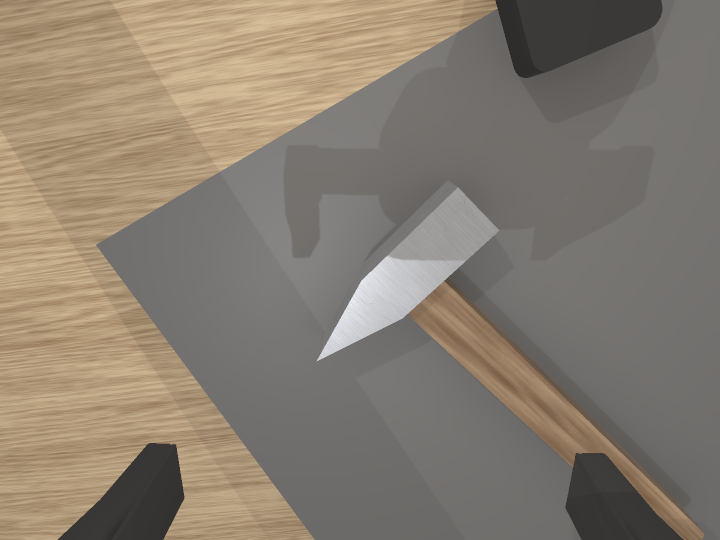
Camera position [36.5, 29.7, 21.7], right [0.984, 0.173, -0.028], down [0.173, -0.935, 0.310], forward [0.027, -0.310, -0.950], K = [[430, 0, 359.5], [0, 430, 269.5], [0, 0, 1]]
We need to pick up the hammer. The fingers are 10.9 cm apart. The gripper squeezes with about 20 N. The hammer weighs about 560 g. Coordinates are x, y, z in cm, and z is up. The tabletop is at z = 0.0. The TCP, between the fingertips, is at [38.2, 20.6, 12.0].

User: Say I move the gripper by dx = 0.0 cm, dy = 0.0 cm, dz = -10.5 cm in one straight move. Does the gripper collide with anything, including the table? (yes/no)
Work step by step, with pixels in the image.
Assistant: Path of the gripper's tip: [373, 476] to [372, 319]
Height above the table: 12.0 cm to 1.5 cm
After 10.1 cm, a finger hits the hammer at [483, 318].
Answer: yes

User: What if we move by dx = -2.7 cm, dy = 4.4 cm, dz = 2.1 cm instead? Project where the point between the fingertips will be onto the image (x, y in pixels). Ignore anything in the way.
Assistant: [282, 364]

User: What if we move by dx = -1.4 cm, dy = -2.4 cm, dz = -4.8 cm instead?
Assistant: [327, 425]

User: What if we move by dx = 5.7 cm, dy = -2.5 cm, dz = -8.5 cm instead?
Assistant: [477, 402]

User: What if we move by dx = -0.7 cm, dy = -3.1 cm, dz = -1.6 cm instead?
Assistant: [334, 507]

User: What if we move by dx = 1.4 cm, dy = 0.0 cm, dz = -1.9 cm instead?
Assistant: [415, 438]

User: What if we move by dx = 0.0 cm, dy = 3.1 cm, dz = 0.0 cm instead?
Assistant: [395, 381]

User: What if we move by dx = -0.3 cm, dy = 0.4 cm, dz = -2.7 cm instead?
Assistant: [366, 405]
